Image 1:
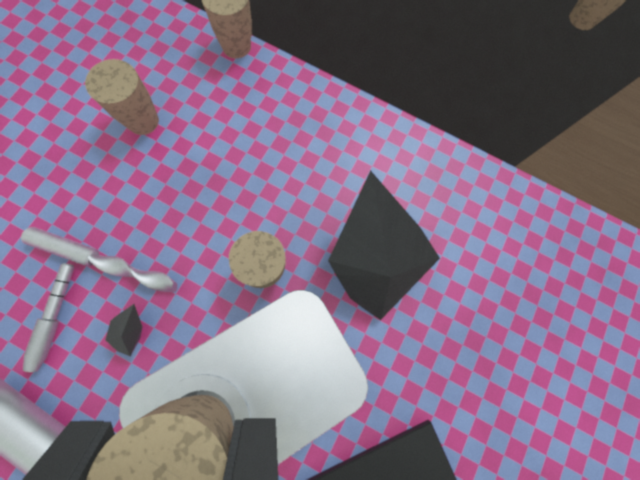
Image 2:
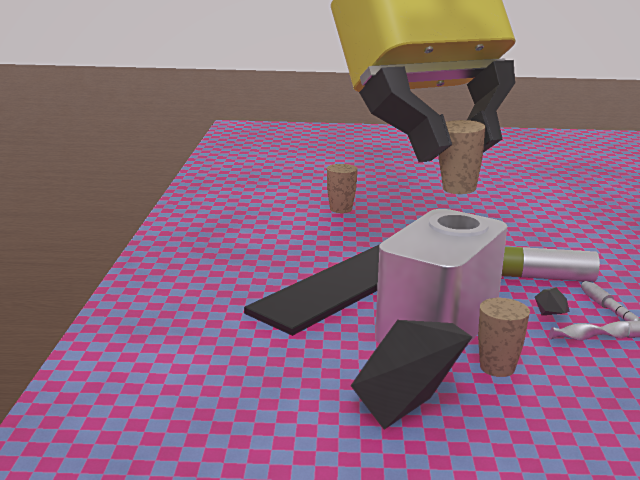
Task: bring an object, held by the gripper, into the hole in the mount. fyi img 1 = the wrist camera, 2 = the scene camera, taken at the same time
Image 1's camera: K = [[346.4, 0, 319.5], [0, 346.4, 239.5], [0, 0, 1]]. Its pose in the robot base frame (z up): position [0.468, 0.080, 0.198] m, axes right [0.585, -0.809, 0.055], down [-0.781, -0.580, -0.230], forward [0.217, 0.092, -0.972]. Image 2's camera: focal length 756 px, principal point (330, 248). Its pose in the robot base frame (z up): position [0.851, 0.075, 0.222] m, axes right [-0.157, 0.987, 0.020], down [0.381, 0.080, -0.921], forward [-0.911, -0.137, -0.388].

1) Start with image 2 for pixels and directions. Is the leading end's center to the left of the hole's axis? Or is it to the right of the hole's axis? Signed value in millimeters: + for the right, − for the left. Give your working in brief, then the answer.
Leading end at (459, 188), hole at (458, 222)
Gap along the axis ≈ 23.9 mm
Pushed straight in, it lands at (456, 226)
Its miss has a component of 2.1 px to the left
Scale that way ≈ 1.7 px/mm
Offset = 2.1 / 1.7 = 1.2 mm
Answer: -1.2
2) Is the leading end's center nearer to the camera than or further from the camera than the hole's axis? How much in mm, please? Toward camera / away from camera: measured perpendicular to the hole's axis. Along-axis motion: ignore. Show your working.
Image 2: leading end at (459, 188), hole at (458, 222)
Image 1: leading end at (199, 429), hole at (199, 428)
Let g be the gap along the axis, d the offset away from image 2's camera, and s the offset to the right in image 2
s ≈ -1.2 mm
In image 2 it looks 19.4 mm out along the axis: 0.94 g + 0.35 d = 19.4
In image 1 it looks 0.2 mm out along the axis: 0.35 g + 0.93 d + 0.1 s = 0.2
Solving: g = 23.9 mm, d = -8.6 mm
Answer: 8.6 mm nearer
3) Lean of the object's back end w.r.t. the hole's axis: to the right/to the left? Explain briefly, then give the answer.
Leading end at (459, 188)
30 mm back along its center line: (460, 138)
If it were straight, that would be at (464, 137)
The difference has a component of 3.2 px to the left
At about 1.8 px/mm, that's 3.2 / 1.8 = 1.8 mm
Its back end leans asin(1.8 / 30) = 3° that way, so its leading end points to the right
Answer: left
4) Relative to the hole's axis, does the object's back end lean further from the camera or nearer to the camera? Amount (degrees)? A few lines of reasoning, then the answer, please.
If it were straight, the object would be seen about 72° from end-on
It's seen about 70° from end-on
Its back end leans 72 - 70 = 2° nearer to the camera, so its leading end points further from the camera
Answer: 2 deg nearer
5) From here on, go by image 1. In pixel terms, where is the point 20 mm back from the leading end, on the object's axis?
(181, 455)
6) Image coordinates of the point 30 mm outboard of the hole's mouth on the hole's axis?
(167, 462)
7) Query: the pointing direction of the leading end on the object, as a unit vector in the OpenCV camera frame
[-0.13, 0.23, 0.97]
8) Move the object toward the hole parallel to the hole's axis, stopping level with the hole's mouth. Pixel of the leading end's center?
(218, 409)
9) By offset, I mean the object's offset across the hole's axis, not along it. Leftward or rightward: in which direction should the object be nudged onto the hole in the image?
Leftward
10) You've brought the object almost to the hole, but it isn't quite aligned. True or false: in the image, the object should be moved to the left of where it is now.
True
